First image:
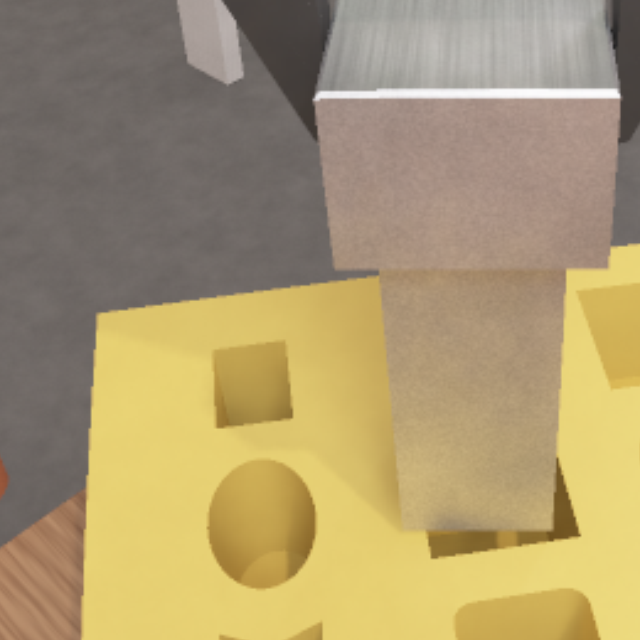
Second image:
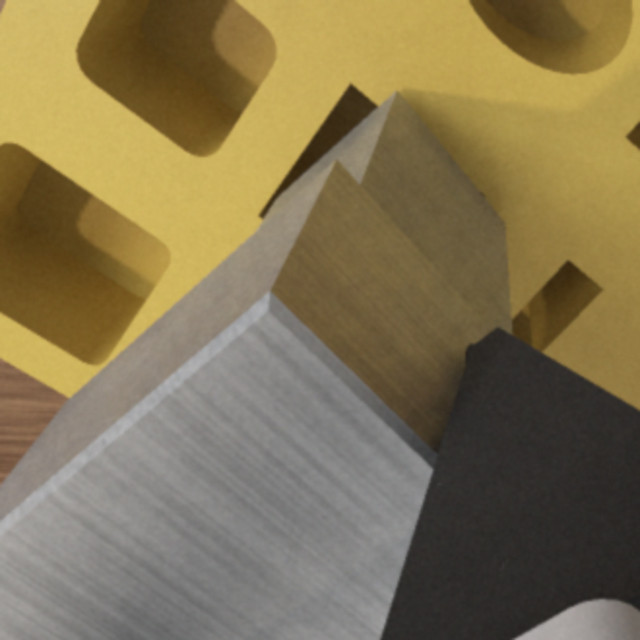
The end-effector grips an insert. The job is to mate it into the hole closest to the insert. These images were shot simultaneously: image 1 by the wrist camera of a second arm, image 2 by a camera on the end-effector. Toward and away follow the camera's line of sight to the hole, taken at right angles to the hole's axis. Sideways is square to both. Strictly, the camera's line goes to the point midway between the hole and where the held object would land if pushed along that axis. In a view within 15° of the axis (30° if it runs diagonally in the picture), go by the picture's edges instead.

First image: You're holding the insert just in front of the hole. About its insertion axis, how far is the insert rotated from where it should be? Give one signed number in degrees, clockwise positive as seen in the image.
+11.1°

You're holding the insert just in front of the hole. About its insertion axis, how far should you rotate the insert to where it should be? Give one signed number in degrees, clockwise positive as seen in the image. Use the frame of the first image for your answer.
-11.1°

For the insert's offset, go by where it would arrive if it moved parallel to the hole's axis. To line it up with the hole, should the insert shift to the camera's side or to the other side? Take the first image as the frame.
the camera's side

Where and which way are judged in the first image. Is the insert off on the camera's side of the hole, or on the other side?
the other side

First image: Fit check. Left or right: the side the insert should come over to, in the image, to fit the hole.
Right
